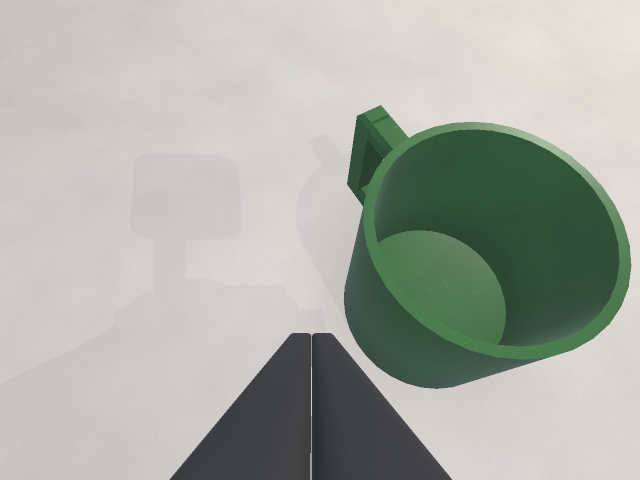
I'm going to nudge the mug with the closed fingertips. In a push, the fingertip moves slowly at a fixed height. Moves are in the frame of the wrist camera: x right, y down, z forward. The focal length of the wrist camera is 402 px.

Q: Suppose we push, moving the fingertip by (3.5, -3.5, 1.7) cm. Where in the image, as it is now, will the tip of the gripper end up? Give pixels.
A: (409, 233)

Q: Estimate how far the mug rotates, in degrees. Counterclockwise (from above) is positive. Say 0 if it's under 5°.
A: -8

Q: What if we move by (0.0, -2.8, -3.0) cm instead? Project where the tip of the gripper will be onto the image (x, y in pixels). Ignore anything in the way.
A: (309, 260)

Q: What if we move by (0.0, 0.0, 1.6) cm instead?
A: (312, 330)

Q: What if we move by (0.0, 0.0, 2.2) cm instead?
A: (312, 326)
